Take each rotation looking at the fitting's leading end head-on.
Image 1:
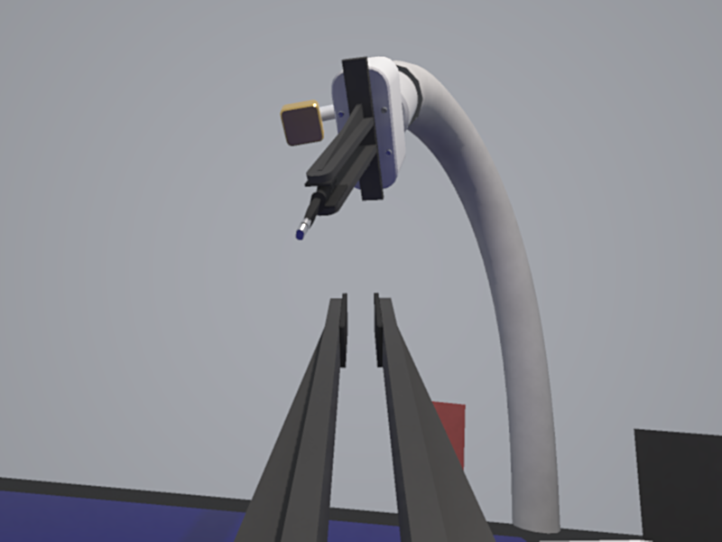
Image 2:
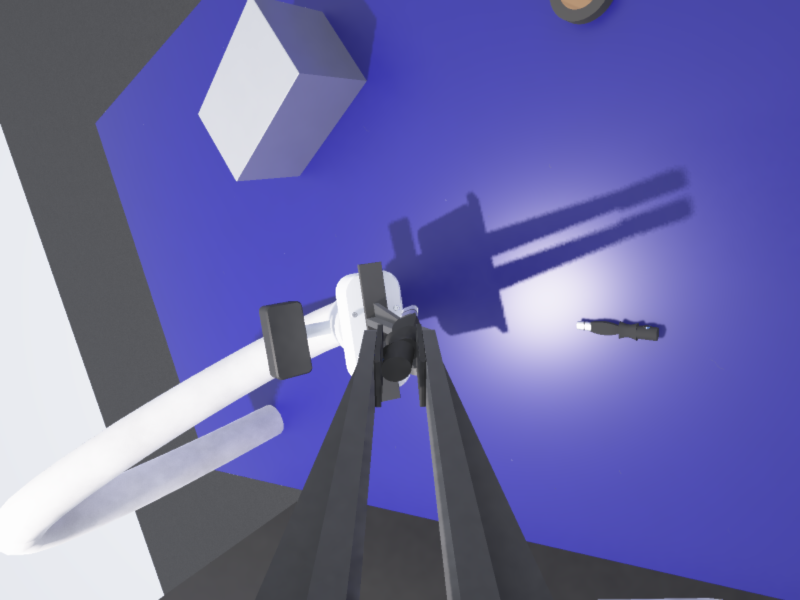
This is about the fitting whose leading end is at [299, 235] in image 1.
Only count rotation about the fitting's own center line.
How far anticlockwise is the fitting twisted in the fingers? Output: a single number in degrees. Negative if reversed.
-23

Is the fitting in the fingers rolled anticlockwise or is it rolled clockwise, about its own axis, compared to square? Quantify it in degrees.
23° clockwise

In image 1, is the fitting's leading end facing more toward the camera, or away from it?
toward
